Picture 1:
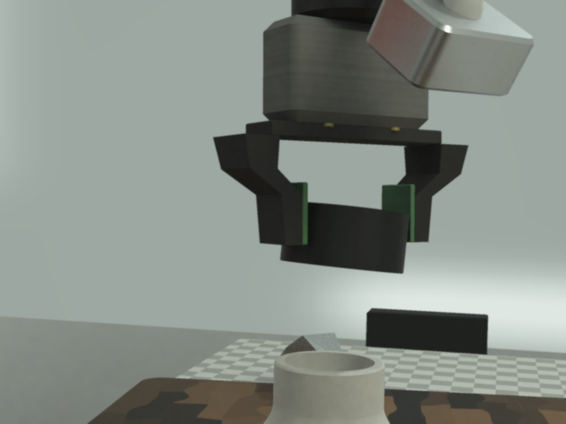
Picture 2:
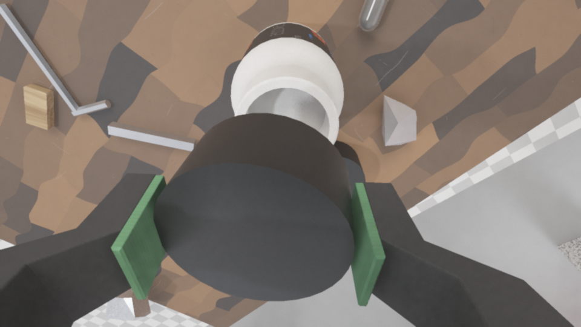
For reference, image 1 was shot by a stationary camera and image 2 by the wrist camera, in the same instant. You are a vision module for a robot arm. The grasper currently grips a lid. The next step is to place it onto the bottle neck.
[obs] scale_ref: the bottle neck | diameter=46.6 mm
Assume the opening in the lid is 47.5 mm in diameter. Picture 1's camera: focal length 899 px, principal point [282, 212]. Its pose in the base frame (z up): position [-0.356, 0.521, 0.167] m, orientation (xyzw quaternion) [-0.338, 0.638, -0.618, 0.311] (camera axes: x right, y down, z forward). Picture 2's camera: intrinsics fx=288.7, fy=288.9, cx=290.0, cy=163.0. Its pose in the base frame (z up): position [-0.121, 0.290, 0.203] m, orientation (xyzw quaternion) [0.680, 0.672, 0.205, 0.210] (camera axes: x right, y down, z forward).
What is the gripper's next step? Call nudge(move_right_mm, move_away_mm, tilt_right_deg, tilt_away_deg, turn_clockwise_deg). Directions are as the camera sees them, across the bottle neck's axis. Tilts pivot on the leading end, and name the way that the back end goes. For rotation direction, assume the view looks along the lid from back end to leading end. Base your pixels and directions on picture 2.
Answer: nudge(5.1, -0.3, 7, -2, 0)
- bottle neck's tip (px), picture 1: [329, 361]
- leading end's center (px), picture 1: [341, 266]
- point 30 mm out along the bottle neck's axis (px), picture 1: [331, 290]
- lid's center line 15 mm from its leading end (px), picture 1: [345, 231]
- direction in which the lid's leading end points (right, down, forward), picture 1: [-0.11, 0.99, -0.04]
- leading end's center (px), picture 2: [269, 185]
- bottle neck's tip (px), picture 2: [286, 129]
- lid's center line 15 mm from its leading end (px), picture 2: [259, 218]
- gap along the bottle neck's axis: 39.6 mm
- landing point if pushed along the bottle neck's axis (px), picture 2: [274, 129]
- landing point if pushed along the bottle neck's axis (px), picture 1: [339, 360]
